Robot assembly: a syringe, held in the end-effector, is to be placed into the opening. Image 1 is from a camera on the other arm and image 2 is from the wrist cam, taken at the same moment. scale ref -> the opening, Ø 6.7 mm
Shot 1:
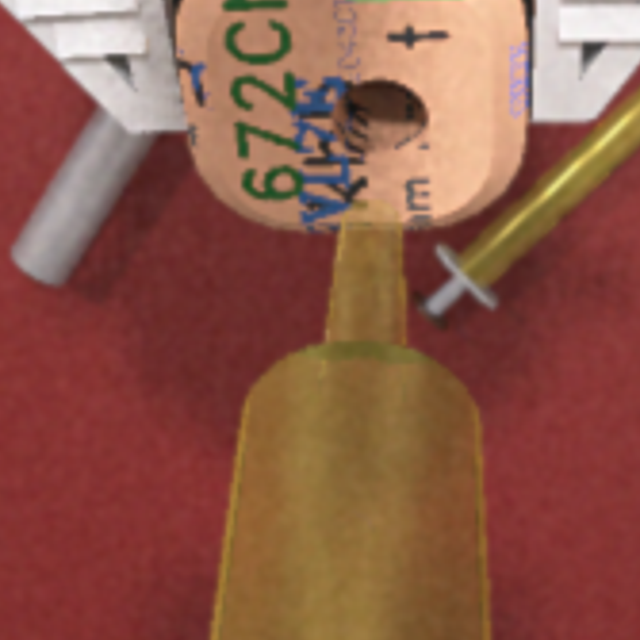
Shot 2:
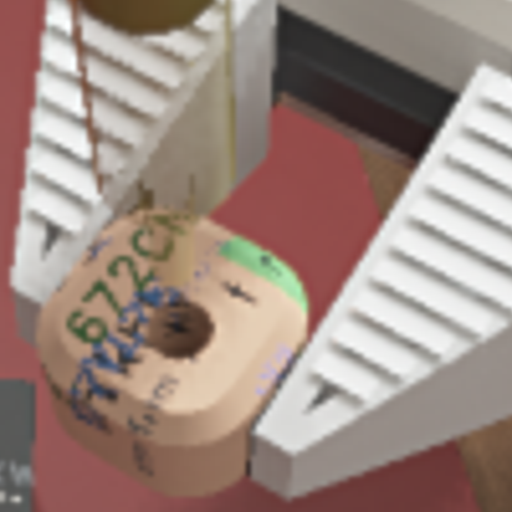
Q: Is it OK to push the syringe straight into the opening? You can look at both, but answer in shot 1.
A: Yes. It's lined up and straight, so push it straight in.
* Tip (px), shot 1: (371, 223)
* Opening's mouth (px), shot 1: (380, 121)
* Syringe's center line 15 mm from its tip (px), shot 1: (363, 390)
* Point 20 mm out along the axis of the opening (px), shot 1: (369, 306)
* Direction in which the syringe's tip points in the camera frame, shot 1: [0.00, -0.62, 0.79]
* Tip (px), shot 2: (172, 271)
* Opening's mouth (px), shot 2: (180, 329)
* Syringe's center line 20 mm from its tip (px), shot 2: (163, 155)
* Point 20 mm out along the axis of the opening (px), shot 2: (170, 227)
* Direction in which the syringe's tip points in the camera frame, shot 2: [0.05, 0.65, 0.76]
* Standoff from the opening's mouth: 11.9 mm
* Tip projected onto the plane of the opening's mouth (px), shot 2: (178, 329)
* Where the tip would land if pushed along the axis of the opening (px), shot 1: (377, 122)
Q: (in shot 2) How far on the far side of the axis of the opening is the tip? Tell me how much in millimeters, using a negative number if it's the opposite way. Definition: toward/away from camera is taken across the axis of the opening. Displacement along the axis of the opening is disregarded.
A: 0.0
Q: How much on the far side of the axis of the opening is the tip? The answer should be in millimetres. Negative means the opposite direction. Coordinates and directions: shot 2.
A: 0.0
